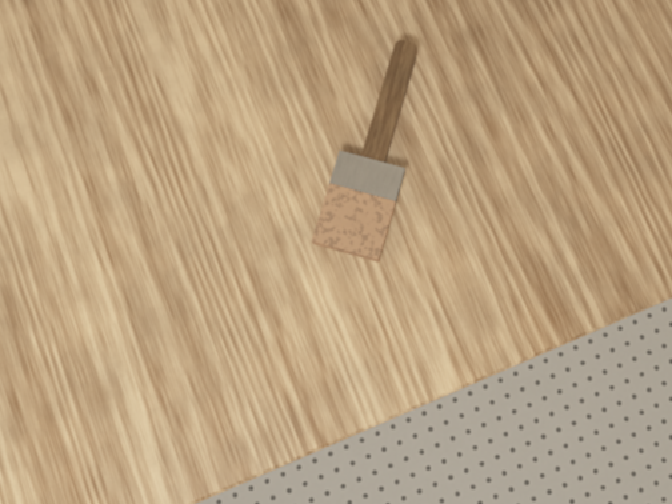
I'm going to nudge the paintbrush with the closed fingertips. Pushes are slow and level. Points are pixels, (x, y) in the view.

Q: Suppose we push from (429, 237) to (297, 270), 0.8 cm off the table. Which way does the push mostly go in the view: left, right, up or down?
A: left

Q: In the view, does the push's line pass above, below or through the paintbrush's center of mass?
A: Below it

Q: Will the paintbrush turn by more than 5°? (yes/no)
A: yes
